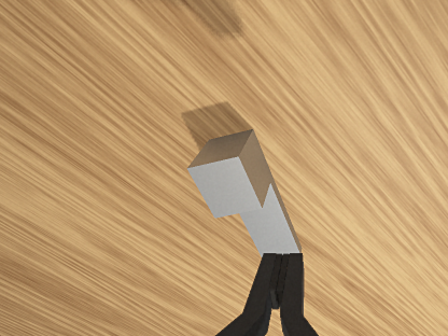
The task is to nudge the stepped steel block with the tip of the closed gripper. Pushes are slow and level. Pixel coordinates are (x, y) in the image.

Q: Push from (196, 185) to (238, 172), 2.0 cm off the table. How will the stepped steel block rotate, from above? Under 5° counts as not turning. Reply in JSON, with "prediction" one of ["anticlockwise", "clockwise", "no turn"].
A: {"prediction": "clockwise"}
